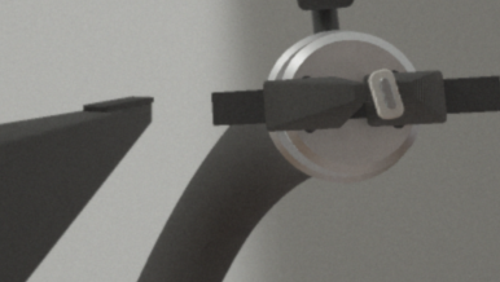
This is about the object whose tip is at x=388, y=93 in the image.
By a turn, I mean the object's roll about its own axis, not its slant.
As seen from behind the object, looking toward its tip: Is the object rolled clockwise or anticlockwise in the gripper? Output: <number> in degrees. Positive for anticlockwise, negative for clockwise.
-11
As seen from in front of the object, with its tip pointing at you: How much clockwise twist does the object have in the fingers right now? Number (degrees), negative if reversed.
-11
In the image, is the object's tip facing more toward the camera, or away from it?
Toward
